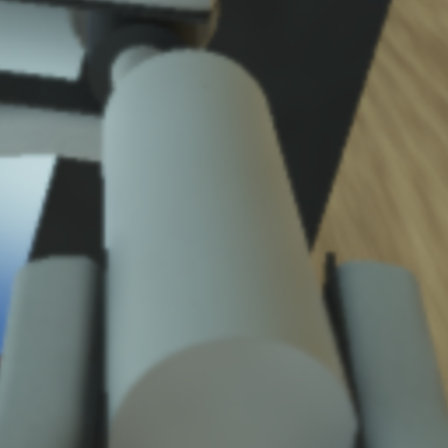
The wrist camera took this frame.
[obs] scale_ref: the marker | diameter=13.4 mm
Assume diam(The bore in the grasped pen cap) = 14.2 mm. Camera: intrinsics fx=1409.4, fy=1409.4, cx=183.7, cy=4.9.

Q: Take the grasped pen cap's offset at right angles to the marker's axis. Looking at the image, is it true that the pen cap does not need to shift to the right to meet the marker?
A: Yes

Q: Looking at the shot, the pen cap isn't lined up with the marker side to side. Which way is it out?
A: Right

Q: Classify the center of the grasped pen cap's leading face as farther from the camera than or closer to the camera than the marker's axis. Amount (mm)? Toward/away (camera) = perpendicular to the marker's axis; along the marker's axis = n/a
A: 0 mm

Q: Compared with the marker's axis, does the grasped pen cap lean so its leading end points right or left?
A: Left

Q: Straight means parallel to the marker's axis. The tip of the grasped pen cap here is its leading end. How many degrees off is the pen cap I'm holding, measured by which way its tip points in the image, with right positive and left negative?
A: -2.3°

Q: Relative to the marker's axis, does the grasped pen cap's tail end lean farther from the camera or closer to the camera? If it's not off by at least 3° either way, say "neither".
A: Closer

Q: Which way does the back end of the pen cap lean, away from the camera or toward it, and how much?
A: Toward the camera, 4.9 degrees.

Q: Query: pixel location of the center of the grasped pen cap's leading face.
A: [186, 125]

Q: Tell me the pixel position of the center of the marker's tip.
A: [141, 121]

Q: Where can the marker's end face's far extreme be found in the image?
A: [142, 138]

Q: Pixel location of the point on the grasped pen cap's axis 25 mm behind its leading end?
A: [204, 248]

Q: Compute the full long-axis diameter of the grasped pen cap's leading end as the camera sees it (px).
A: 166

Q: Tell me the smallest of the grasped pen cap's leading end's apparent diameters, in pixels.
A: 150

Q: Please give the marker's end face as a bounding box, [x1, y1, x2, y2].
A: [122, 104, 160, 138]

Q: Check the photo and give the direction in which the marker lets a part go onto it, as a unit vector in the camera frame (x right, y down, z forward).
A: [-0.02, -0.42, 0.91]

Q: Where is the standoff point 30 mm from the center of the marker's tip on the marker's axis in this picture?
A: [139, 298]

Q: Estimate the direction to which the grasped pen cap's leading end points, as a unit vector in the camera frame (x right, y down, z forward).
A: [-0.06, -0.34, 0.94]

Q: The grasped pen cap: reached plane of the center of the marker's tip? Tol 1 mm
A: Yes

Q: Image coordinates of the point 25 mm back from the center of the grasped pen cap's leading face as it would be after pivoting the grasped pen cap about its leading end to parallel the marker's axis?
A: [193, 269]

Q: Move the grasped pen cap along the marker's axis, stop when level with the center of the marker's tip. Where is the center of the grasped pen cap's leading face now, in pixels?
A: [186, 121]
